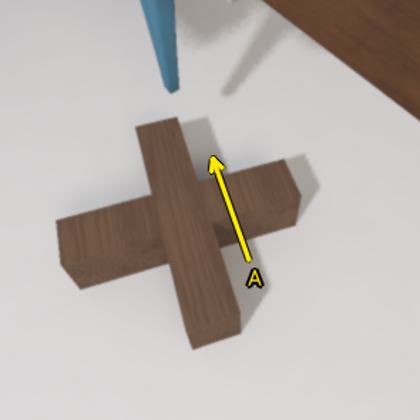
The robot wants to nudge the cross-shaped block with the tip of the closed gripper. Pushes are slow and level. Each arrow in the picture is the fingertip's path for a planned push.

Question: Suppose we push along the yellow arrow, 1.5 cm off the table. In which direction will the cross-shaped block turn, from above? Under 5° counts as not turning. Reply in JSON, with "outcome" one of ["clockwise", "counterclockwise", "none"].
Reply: {"outcome": "counterclockwise"}
